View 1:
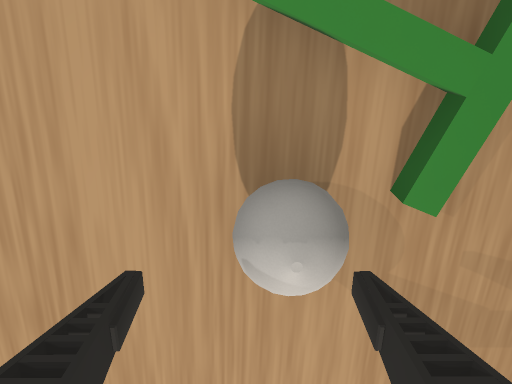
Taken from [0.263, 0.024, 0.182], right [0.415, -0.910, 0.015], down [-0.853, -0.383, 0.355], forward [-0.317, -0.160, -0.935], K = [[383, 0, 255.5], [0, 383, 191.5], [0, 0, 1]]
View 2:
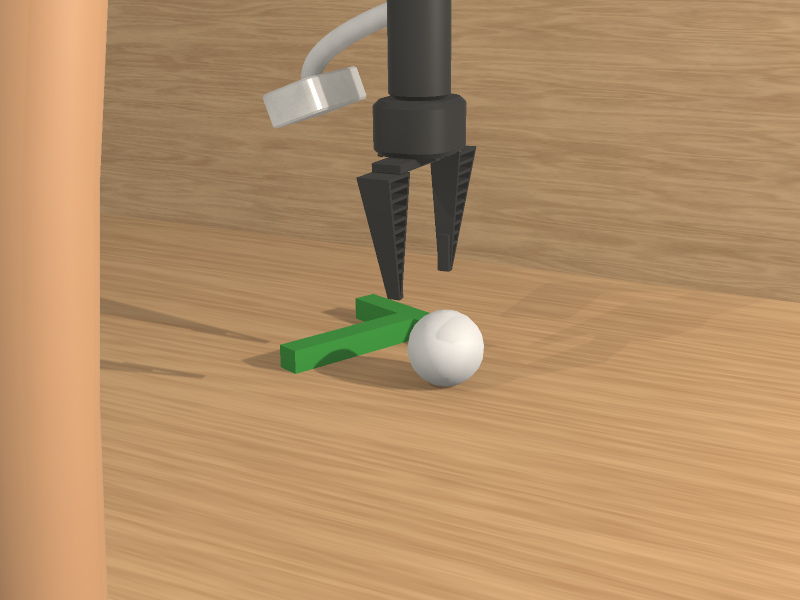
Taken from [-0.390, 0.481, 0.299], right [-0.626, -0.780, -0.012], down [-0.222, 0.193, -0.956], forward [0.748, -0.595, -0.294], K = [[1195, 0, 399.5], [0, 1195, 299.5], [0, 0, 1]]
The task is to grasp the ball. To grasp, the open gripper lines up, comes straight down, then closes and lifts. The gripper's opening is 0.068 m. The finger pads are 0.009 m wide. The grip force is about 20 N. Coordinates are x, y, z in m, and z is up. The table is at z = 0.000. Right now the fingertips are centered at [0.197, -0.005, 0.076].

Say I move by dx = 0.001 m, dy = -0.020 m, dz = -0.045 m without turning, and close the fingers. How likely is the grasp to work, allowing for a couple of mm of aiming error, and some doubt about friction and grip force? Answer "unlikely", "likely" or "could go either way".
likely
